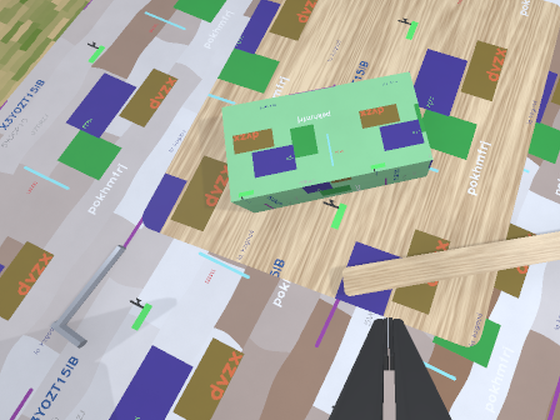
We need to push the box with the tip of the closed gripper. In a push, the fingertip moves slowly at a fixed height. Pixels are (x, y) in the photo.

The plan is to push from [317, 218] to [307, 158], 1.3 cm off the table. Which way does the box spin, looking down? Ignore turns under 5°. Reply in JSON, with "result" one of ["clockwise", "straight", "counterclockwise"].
{"result": "clockwise"}
